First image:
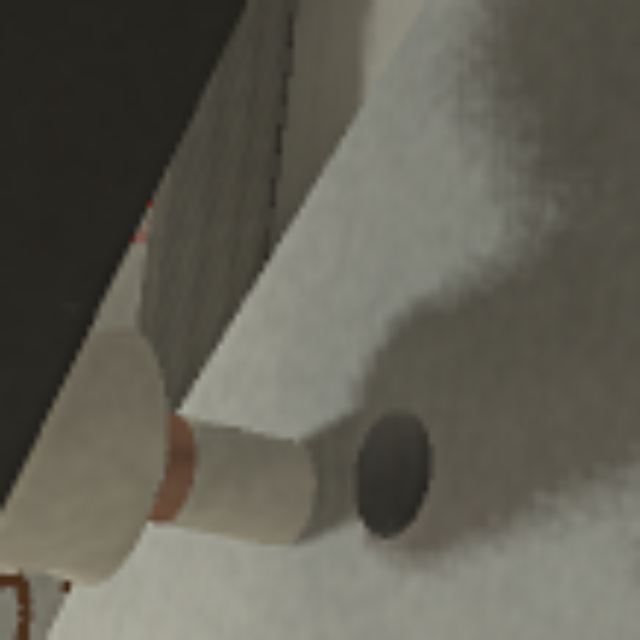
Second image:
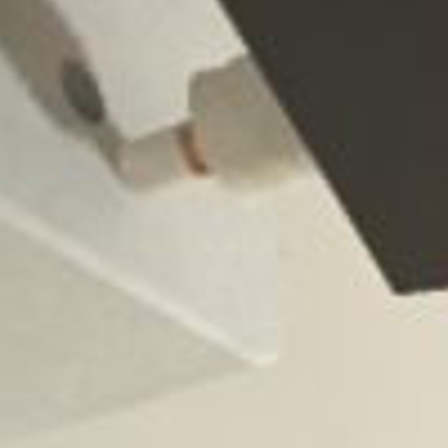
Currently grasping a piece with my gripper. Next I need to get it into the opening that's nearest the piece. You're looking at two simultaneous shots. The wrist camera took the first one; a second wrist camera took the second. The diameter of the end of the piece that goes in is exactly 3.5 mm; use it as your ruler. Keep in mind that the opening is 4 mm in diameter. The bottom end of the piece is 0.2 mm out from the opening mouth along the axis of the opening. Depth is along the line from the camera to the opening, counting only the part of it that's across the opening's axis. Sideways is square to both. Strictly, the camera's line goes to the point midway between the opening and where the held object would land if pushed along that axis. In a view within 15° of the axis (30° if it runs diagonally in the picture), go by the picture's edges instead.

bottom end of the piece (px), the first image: (287, 494)
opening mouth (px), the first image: (392, 473)
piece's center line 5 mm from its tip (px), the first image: (153, 466)
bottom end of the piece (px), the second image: (134, 170)
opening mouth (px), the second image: (82, 91)
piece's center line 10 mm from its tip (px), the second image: (272, 122)
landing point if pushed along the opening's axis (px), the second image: (131, 171)
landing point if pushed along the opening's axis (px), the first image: (293, 495)

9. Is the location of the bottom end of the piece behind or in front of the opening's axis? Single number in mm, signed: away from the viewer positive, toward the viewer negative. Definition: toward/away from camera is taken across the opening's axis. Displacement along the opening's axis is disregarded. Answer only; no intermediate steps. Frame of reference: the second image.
1

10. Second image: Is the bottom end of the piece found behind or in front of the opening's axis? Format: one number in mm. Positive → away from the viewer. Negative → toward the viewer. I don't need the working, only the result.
1

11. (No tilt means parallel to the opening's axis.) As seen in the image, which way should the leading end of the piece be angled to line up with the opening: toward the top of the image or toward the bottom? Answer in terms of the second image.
bottom

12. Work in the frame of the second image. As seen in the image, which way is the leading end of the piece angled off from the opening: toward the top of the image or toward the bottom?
top

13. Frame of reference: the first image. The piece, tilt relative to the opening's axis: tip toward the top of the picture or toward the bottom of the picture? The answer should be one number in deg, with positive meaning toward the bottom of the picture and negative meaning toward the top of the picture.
1
